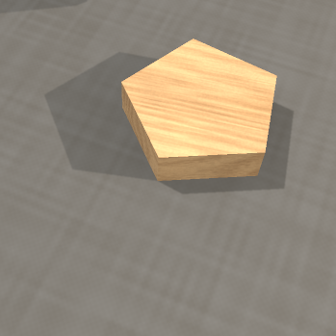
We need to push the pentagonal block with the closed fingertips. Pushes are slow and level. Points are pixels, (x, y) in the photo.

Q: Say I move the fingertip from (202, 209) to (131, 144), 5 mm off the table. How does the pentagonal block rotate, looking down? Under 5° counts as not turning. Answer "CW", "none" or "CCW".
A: CW
